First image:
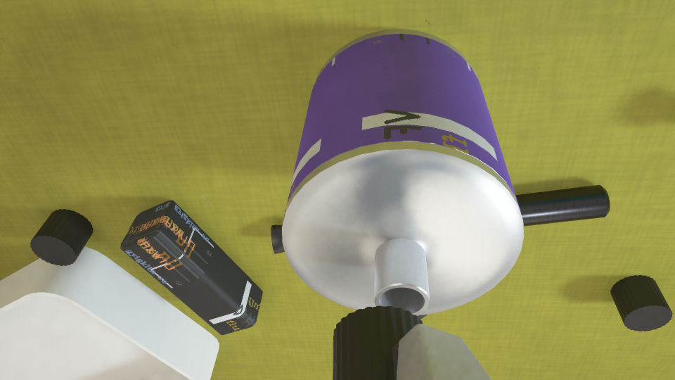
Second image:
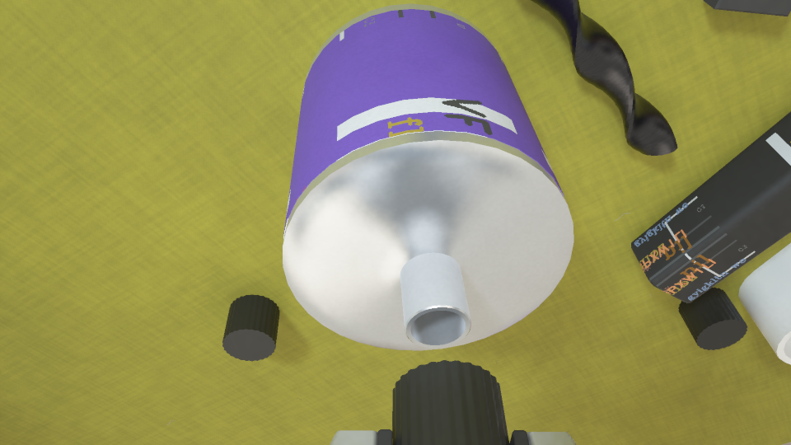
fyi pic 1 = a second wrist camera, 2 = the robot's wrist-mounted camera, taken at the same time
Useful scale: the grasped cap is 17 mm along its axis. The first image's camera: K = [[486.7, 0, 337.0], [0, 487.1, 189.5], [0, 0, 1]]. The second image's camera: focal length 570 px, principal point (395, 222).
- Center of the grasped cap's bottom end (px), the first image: (379, 334)
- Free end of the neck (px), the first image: (401, 301)
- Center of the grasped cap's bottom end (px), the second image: (446, 394)
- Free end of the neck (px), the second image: (438, 328)
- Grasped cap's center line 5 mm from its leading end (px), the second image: (448, 418)
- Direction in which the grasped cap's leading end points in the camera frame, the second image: [0.00, -0.62, 0.78]
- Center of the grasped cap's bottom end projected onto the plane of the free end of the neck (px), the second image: (439, 346)
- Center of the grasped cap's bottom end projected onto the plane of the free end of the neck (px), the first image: (379, 294)

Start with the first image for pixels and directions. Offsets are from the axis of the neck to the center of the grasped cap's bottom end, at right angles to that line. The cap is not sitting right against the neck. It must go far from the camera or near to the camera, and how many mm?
Far from the camera, by 2.5 mm.

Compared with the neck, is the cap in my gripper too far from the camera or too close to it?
It's too close to the camera.

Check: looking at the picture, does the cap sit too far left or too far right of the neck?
Too far left

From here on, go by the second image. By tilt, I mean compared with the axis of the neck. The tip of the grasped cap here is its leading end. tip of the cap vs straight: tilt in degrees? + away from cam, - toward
+3°

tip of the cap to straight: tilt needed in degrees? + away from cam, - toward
-3°
